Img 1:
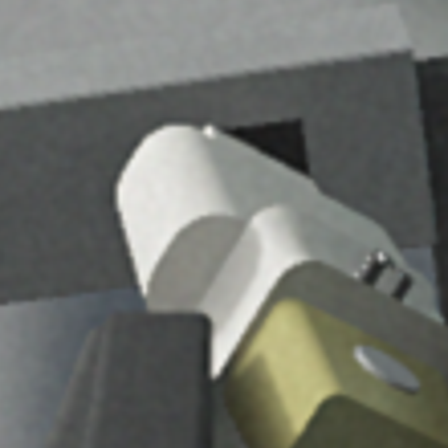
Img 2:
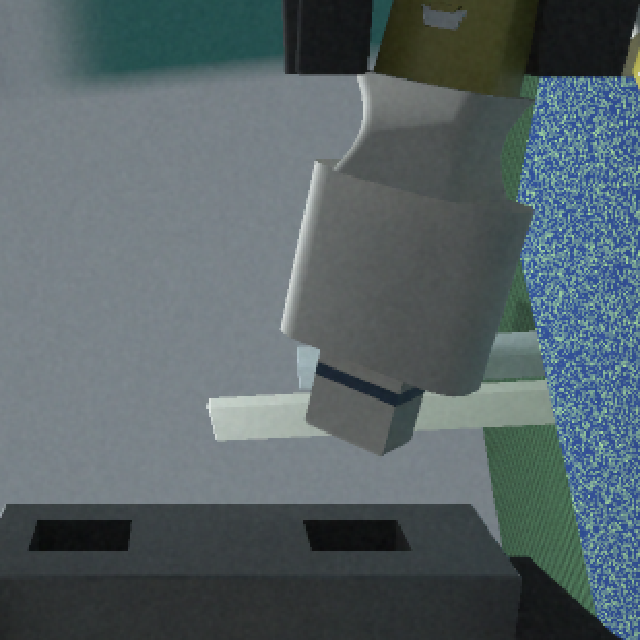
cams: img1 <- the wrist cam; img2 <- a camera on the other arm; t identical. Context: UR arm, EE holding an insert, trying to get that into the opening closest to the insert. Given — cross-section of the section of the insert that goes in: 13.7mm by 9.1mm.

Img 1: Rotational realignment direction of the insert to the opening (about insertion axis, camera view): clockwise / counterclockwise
counterclockwise
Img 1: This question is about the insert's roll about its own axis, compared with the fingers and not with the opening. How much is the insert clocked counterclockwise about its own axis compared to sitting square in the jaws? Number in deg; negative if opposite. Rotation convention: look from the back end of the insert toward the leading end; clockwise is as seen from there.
-31
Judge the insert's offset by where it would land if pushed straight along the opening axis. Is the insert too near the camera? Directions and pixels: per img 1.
Yes
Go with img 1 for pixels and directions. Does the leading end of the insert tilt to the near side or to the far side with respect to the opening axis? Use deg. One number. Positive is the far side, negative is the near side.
-3
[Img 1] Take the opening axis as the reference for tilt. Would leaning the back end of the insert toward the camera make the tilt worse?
No
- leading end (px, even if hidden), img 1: (238, 185)
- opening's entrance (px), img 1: (245, 169)
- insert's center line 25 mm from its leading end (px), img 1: (279, 272)
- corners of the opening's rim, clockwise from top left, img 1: (176, 135), (302, 118), (314, 202), (189, 219)
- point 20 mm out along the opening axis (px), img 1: (245, 221)
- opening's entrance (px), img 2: (355, 535)
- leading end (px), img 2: (356, 433)
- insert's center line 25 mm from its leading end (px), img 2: (396, 275)
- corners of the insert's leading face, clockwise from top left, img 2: (306, 423), (335, 411), (407, 442), (380, 456)
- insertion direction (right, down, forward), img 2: [0.00, 0.94, 0.33]
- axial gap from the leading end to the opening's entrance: 15.9 mm
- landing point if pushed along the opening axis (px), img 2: (350, 527)
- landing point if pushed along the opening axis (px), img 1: (239, 146)
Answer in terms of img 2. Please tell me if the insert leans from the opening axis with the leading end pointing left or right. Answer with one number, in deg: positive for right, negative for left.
-10
